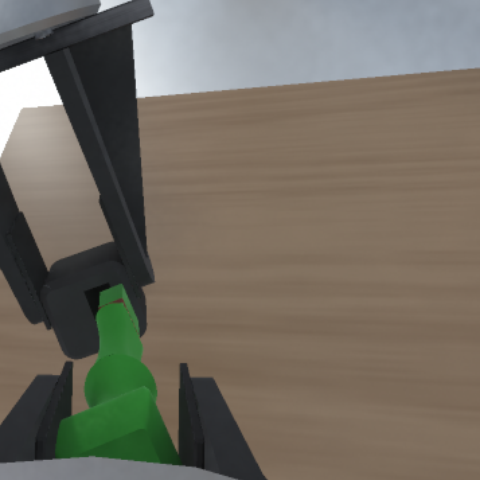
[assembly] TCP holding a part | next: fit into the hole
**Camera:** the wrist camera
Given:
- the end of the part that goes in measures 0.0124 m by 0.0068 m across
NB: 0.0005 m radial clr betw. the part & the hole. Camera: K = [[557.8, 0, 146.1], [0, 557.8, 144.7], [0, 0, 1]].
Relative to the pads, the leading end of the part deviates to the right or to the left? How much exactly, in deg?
left, 3°
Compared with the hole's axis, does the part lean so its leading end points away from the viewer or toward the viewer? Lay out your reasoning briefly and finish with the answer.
Leading end at [119, 303]
50 mm back along its center line: [121, 405]
If it were straight, that would be at [111, 410]
The difference has a component of 6.0 px toward the viewer
At about 4.51 px/mm, that's 6.0 / 4.51 = 1.3 mm
Its rear end leans asin(1.3 / 50) = 1° that way, so its leading end points away from the viewer
So: away
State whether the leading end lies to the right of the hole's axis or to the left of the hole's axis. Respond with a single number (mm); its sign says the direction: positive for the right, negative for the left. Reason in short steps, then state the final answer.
Leading end at [119, 303], hole at [104, 307]
Gap along the axis ≈ 0.9 mm
Pushed straight in, it lands at [119, 302]
Its miss has a component of 14.4 px to the right
Scale that way ≈ 3.41 px/mm
Offset = 14.4 / 3.41 = 4.2 mm
So: +4.2
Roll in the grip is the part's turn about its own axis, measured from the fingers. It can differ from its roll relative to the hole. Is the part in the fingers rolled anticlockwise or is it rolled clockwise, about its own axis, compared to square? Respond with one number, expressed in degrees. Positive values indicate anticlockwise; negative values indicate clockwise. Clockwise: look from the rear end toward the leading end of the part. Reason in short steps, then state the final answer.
Across its leading end, its midline runs from [110, 307] to [128, 300]
Square in the fingers, that would run from [109, 303] to [128, 303]
So it's rolled about 23° anticlockwise
So: +23
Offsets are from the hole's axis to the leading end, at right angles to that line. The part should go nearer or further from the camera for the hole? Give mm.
Further, 1.9 mm.
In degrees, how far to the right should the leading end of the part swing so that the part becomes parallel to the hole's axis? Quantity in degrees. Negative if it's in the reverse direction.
+2
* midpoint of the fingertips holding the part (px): [125, 410]
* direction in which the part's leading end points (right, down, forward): [-0.06, -0.13, 0.99]
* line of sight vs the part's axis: 23°
